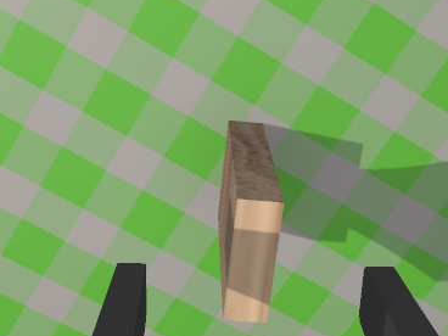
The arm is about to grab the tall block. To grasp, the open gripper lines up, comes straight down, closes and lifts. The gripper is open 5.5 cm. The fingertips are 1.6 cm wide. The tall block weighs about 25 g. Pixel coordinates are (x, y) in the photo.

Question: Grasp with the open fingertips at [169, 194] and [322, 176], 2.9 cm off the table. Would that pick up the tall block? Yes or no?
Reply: Yes
